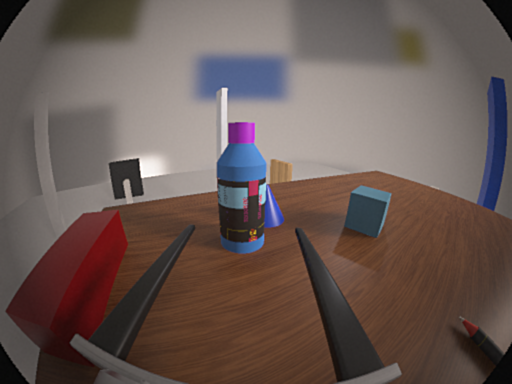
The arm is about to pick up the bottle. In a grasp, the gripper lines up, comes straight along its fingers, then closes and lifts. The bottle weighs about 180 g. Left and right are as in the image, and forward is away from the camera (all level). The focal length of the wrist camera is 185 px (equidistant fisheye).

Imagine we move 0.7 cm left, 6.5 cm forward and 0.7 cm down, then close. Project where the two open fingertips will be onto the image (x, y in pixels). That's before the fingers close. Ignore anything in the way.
[207, 204] and [277, 205]

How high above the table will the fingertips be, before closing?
5.2 cm

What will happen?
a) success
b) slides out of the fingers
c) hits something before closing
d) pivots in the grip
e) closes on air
a
